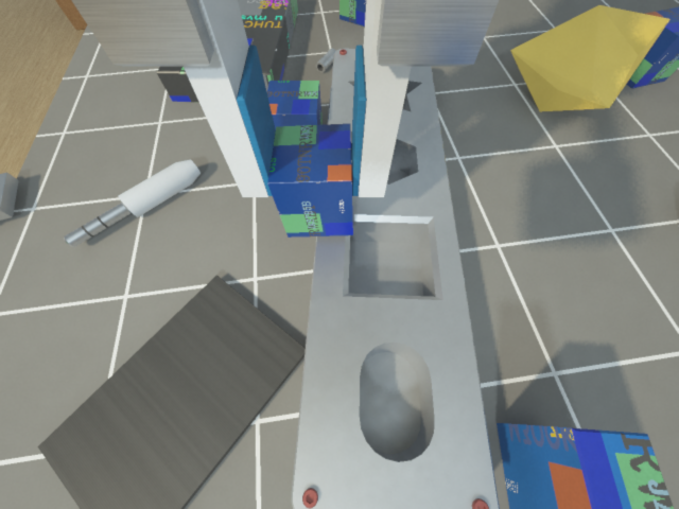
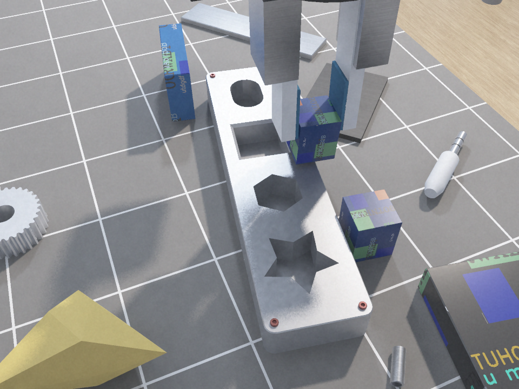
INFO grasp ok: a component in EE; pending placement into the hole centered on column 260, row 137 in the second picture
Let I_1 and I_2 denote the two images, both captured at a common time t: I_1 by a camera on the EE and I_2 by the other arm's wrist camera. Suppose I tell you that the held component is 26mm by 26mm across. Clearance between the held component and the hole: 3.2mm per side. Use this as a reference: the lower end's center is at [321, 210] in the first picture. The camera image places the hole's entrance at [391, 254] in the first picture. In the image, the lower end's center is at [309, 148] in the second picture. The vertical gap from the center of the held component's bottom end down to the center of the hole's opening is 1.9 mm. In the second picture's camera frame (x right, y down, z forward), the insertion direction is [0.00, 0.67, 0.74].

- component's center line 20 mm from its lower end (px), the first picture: [315, 176]
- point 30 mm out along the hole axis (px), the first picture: [404, 208]
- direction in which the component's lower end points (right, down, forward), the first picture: [0.05, 0.48, 0.88]
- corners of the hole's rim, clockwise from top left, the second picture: [233, 125], [278, 119], [289, 150], [241, 157]
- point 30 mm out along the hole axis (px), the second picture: [260, 102]
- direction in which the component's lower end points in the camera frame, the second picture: [-0.04, 0.66, 0.75]
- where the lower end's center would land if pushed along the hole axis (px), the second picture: [308, 150]
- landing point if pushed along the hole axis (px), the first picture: [321, 212]
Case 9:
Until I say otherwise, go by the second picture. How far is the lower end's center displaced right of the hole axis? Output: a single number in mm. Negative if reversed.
32.5
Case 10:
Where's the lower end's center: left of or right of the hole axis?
right
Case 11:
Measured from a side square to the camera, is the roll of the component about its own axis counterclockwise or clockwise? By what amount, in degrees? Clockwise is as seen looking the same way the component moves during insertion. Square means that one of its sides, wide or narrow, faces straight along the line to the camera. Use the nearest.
24° counterclockwise
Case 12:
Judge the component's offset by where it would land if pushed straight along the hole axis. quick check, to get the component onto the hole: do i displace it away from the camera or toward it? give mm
away from the camera, 10.4 mm
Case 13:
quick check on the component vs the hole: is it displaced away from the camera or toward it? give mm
toward the camera, 10.4 mm
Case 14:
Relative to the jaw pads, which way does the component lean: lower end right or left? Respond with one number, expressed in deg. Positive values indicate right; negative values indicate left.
-3
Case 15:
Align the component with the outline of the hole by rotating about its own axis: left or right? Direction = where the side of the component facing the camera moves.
left
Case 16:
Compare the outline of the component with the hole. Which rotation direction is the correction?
Clockwise
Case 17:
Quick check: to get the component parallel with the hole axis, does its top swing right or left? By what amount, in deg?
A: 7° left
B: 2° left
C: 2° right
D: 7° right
B
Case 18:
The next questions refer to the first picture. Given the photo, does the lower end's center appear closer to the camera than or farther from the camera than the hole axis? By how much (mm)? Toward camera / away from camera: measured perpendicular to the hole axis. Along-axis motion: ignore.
17.9 mm farther
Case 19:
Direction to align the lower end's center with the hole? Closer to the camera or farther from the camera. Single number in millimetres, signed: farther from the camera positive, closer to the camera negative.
-17.9
